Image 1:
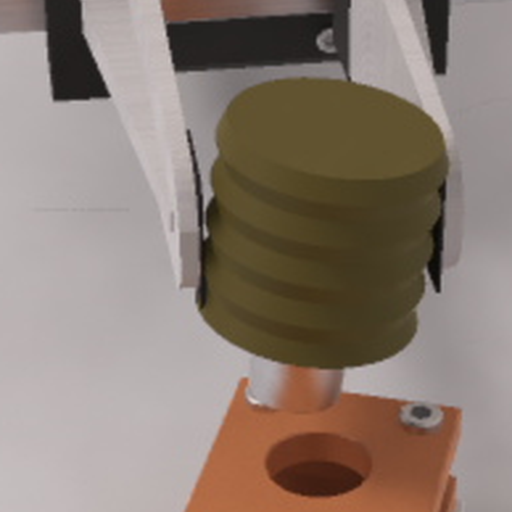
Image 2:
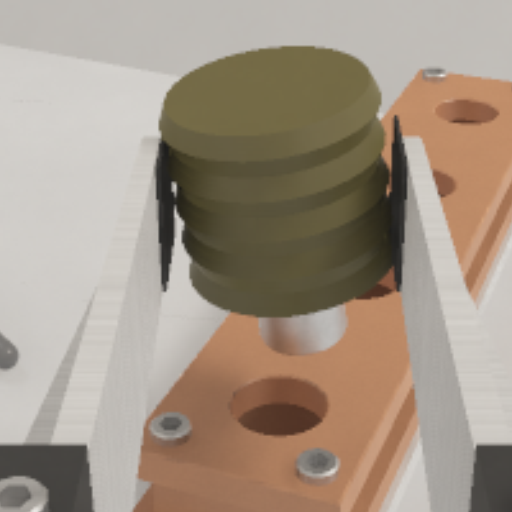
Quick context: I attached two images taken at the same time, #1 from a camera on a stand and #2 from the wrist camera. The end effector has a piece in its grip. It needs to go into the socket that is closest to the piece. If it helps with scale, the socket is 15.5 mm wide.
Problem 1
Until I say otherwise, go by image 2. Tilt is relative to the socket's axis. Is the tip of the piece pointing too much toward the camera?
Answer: No

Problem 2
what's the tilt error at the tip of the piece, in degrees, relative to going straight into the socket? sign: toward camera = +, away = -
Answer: -2°

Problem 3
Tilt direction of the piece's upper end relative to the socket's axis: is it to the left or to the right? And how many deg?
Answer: Left, 8°

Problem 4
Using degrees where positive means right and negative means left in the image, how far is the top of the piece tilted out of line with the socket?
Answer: -8°

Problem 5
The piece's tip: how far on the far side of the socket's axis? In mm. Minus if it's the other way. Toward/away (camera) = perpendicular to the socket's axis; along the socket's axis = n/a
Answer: 0

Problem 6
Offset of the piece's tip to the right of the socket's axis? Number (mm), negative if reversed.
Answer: +4

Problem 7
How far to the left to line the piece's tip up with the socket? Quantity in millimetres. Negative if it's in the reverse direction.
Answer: +4
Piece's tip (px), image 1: (293, 388)
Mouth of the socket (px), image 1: (318, 462)
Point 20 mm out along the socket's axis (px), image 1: (320, 353)
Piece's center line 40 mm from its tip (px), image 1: (334, 137)
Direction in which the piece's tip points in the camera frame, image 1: [-0.12, 0.79, 0.61]
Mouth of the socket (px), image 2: (279, 404)
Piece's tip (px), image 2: (304, 330)
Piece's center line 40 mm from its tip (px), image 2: (268, 98)
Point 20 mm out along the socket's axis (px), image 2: (279, 299)
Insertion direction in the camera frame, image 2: [0.00, 0.88, 0.47]
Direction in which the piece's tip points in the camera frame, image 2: [0.13, 0.86, 0.49]
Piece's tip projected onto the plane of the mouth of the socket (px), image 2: (303, 403)
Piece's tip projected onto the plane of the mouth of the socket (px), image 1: (293, 465)

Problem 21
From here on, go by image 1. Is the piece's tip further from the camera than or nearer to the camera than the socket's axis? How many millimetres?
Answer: Nearer, 1 mm
